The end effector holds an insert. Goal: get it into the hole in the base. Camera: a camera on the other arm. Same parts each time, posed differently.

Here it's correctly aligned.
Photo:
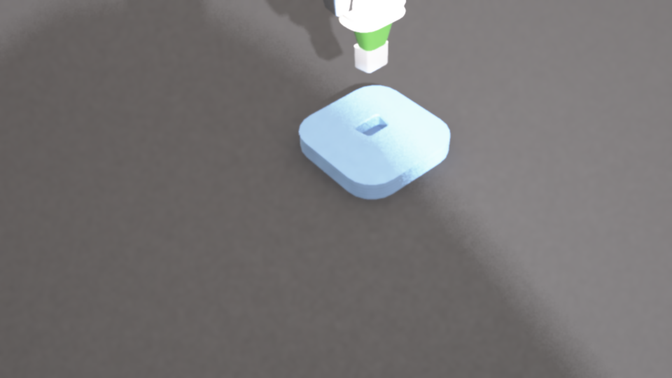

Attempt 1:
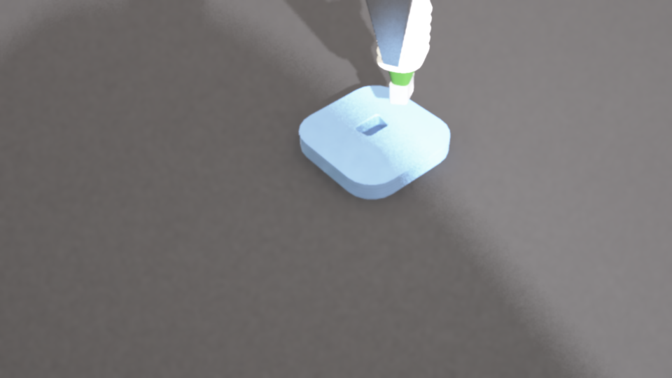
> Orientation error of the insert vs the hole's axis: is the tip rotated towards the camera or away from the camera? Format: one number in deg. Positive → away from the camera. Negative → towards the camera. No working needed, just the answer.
2

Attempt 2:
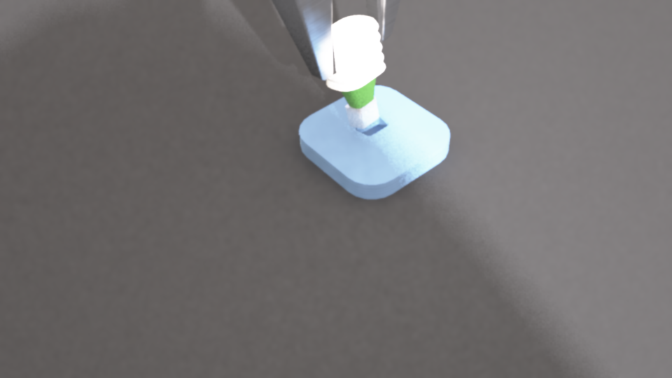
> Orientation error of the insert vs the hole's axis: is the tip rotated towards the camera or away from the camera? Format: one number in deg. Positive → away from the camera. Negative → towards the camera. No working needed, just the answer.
-7
